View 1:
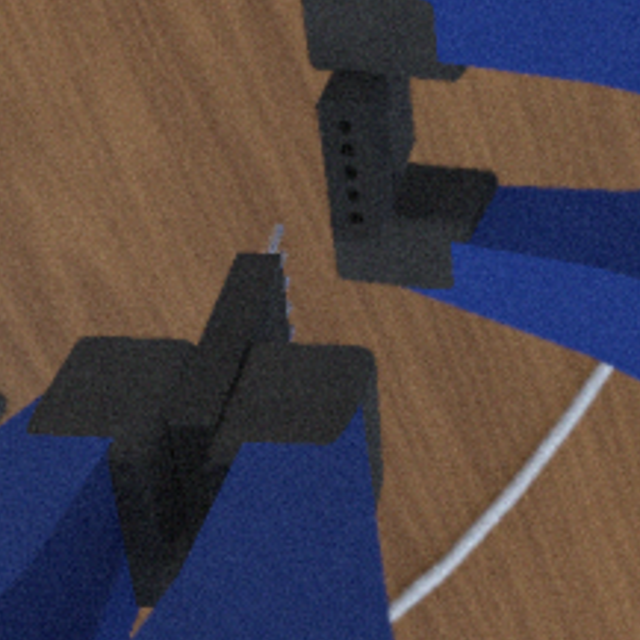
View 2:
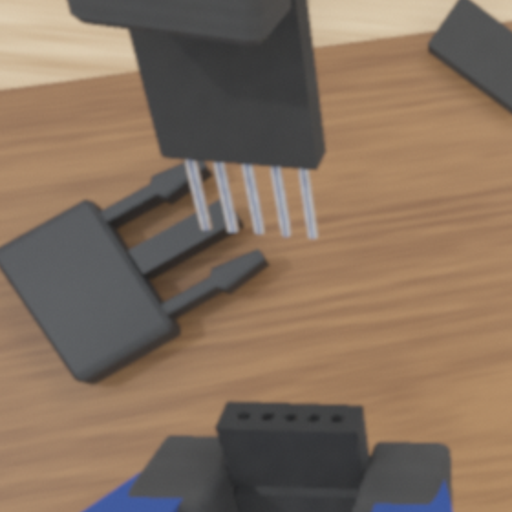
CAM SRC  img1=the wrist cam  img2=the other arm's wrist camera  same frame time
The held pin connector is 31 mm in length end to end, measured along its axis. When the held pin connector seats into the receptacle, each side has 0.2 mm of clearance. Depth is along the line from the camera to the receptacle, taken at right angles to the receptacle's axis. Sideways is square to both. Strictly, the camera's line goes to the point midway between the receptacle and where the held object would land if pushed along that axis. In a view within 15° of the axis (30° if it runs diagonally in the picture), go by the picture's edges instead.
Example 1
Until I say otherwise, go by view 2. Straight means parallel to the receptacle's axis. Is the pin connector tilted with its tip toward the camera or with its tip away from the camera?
It's tilted 3° with its tip away from the camera.
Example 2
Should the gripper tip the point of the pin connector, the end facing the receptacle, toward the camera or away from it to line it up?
Toward the camera
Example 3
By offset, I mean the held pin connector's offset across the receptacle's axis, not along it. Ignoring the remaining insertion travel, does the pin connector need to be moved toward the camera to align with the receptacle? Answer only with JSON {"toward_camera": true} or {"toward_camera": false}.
{"toward_camera": true}
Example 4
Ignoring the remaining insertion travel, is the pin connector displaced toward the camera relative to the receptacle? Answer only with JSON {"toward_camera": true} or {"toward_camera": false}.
{"toward_camera": false}
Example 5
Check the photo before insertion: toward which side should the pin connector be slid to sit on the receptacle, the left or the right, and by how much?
The left, 0.6 mm
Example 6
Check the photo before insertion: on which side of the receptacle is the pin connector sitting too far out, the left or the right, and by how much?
The right, 0.6 mm
